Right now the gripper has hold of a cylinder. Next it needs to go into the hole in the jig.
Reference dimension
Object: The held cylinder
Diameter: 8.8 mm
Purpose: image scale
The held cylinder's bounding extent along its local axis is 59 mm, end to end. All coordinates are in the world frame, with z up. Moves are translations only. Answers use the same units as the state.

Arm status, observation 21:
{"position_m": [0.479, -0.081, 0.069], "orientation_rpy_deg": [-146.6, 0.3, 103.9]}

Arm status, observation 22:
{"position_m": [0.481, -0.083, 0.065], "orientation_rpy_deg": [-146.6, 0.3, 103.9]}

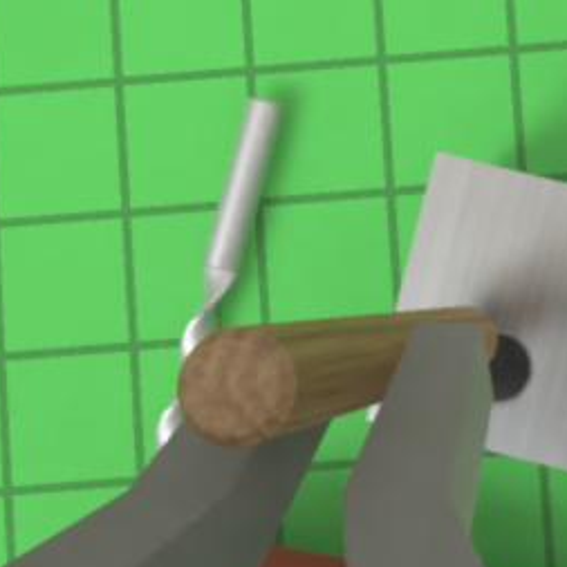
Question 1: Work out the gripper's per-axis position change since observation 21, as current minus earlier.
[0.002, -0.002, -0.004]
